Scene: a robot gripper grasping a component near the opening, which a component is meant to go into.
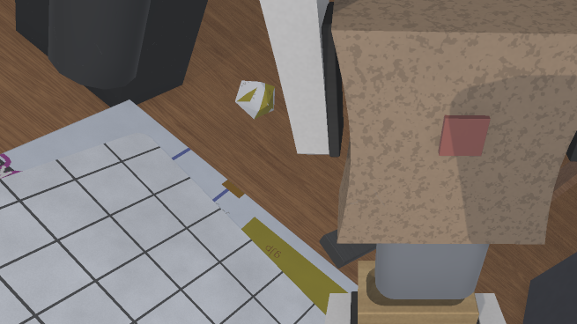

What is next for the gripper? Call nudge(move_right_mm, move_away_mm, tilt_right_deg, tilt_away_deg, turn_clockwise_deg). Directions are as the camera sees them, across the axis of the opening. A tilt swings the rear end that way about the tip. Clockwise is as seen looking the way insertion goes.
nudge(-2.2, 0.1, -1, 0, 1)

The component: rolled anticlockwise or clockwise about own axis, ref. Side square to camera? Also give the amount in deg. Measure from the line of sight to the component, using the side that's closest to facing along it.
anticlockwise, 15 degrees

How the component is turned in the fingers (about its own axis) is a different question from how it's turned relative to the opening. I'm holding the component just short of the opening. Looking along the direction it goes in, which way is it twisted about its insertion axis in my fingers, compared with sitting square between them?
Counterclockwise

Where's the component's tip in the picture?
(424, 280)

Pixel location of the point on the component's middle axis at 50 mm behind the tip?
(451, 130)

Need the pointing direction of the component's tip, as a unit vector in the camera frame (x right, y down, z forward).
[-0.02, 0.73, 0.69]

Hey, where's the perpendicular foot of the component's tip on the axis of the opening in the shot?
(416, 278)

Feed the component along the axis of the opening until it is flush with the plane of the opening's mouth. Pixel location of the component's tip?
(423, 286)

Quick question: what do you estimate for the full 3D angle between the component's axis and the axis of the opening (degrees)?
1 degree
